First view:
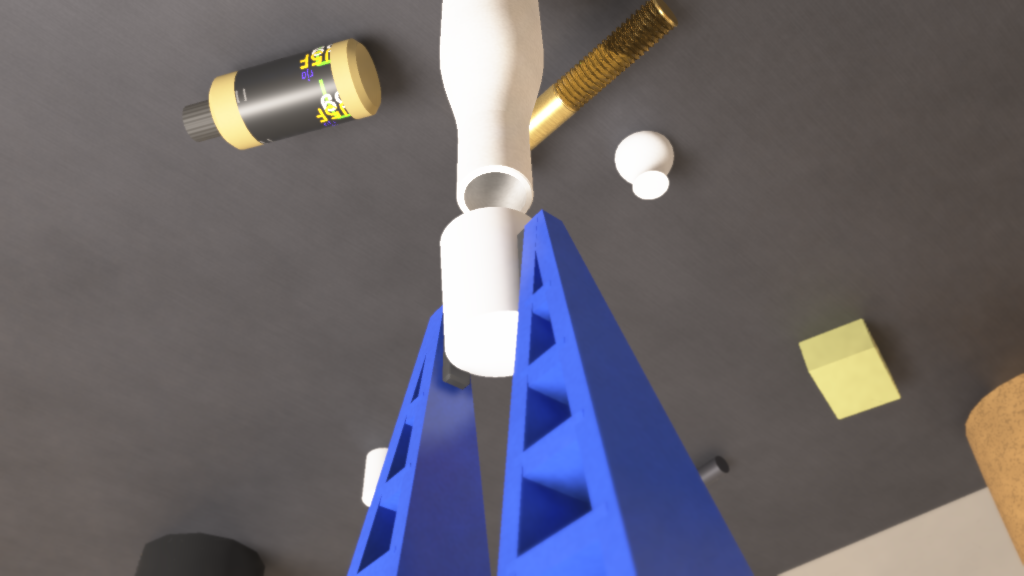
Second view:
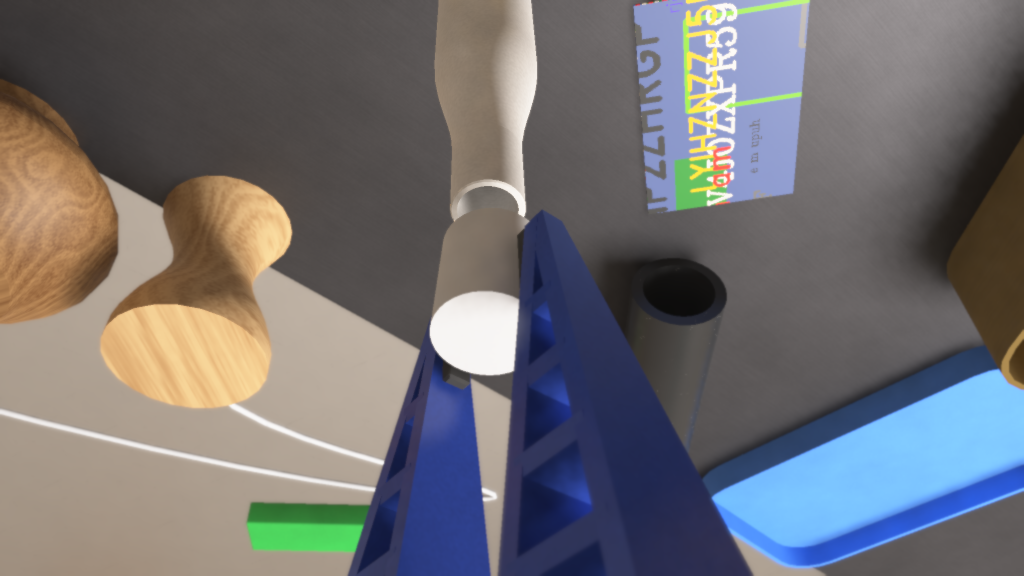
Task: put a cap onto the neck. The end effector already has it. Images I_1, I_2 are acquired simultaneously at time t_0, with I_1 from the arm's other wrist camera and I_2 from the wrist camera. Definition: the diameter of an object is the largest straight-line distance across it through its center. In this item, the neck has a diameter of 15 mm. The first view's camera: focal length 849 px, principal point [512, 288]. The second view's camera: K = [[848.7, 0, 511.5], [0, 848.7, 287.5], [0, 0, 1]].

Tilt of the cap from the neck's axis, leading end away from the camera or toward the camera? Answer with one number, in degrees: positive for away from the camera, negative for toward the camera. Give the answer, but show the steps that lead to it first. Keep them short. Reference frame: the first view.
If it were straight, the cap would be seen about 42° from end-on
It's seen about 48° from end-on
Its rear end leans 48 - 42 = 6° away from the camera, so its leading end points toward the camera
=> -6
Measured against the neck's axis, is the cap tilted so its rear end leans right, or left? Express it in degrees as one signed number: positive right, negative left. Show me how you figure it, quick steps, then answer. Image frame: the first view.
Leading end at [491, 241]
20 mm back along its center line: [499, 327]
If it were straight, that would be at [492, 320]
The difference has a component of 6.7 px right
At about 5.85 px/mm, that's 6.7 / 5.85 = 1.1 mm
Its rear end leans asin(1.1 / 20) = 3° that way, so its leading end points left
=> 3
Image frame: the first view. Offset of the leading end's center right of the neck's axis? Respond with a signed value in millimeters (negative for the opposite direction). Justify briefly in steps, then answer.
Leading end at [491, 241], neck at [495, 197]
Gap along the axis ≈ 12.1 mm
Pushed straight on, it lands at [490, 200]
Its miss has a component of 4.6 px left
Scale that way ≈ 5.09 px/mm
Offset = 4.6 / 5.09 = 0.9 mm
=> -0.9
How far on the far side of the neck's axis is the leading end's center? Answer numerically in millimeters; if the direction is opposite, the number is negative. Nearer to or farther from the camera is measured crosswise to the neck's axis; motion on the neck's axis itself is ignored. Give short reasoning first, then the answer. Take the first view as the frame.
The first view: leading end at [491, 241], neck at [495, 197]
The second view: leading end at [493, 248], neck at [487, 210]
Let g be the gap along the axis, d the offset away from the first view's camera, and s the offset to the right in the first view
s ≈ -0.9 mm
In the first view it looks 8.3 mm out along the axis: 0.63 g + 0.78 d = 8.3
In the second view it looks 7.2 mm out along the axis: 0.64 g - 0.77 d + 0.01 s = 7.2
Solving: g = 12.2 mm, d = 0.8 mm
=> 0.8
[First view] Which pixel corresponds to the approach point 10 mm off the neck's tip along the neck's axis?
[496, 230]
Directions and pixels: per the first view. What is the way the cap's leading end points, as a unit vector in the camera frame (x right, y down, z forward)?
[-0.09, -0.77, 0.63]
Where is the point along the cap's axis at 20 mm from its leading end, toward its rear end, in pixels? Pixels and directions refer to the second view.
[487, 319]
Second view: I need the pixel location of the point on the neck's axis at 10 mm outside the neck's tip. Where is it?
[488, 244]
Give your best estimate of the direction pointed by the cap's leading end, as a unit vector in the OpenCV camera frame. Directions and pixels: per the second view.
[0.03, -0.64, 0.77]
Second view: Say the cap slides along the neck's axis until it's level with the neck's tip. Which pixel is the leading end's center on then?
[492, 207]
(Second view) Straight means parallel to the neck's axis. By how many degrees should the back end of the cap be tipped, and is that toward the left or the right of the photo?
3°, toward the right.
